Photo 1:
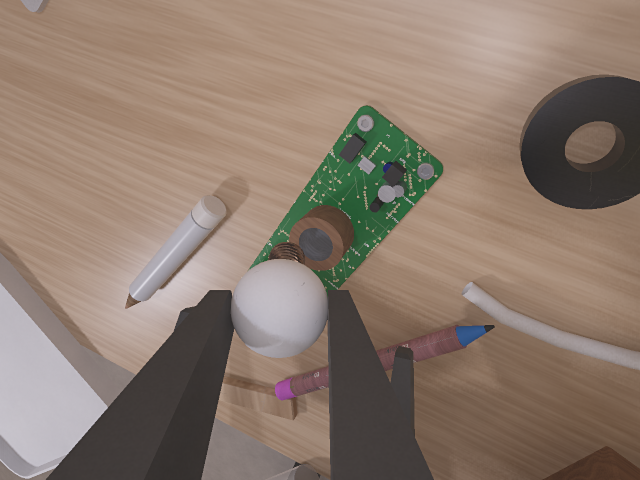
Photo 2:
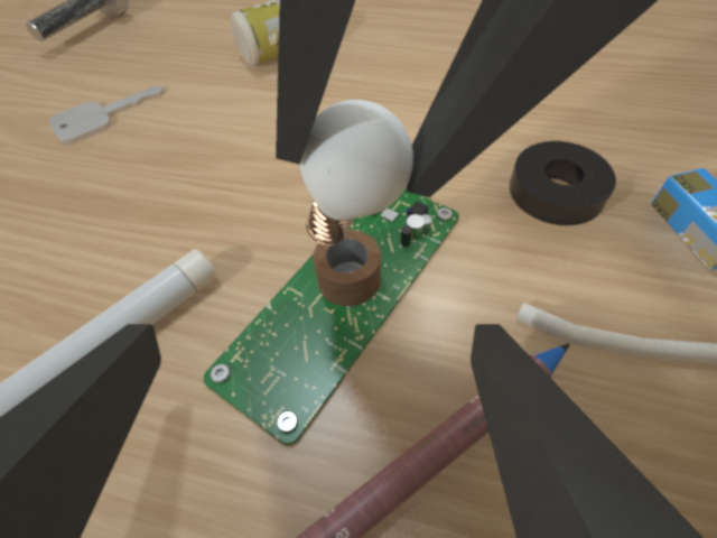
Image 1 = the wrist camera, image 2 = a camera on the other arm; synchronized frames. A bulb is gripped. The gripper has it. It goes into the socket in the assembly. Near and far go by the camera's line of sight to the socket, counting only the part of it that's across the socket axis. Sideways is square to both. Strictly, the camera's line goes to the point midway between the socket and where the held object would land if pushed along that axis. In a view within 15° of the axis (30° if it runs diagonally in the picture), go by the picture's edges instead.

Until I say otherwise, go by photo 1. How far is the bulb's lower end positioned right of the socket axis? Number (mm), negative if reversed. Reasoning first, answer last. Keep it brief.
Leading end at (287, 256), socket at (315, 244)
Gap along the axis ≈ 14.2 mm
Pushed straight in, it lands at (301, 241)
Its miss has a component of 12.0 px left
Scale that way ≈ 2.44 px/mm
Offset = 12.0 / 2.44 = 4.9 mm
So: -4.9

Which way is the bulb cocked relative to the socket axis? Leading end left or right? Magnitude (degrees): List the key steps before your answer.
Leading end at (287, 256)
30 mm back along its center line: (280, 303)
If it were straight, that would be at (247, 297)
The difference has a component of 28.6 px right
At about 3.11 px/mm, that's 28.6 / 3.11 = 9.2 mm
Its tail end leans asin(9.2 / 30) = 18° that way, so its leading end points left
So: 18° left
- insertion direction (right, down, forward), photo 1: [0.36, -0.40, 0.84]
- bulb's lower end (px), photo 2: (325, 228)
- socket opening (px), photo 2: (346, 255)
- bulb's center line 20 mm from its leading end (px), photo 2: (343, 188)
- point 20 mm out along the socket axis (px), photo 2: (342, 216)
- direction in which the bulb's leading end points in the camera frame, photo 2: [-0.32, 0.52, 0.80]
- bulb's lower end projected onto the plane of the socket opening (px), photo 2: (329, 255)
